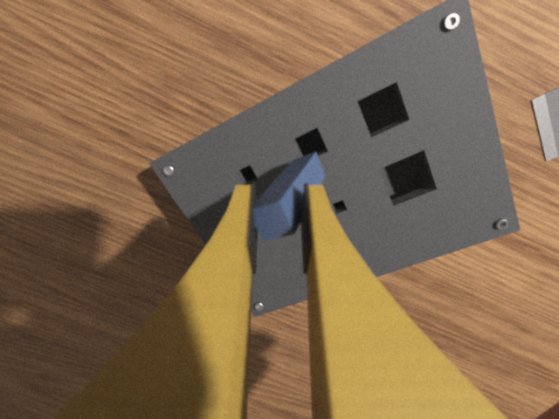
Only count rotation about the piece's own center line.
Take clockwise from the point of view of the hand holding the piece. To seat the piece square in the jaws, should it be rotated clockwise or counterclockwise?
clockwise
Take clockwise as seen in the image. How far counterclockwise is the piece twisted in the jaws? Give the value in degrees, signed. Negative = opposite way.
25.4
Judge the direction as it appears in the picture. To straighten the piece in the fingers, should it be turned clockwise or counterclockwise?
clockwise
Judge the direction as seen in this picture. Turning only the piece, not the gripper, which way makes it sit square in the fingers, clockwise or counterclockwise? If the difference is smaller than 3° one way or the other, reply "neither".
clockwise
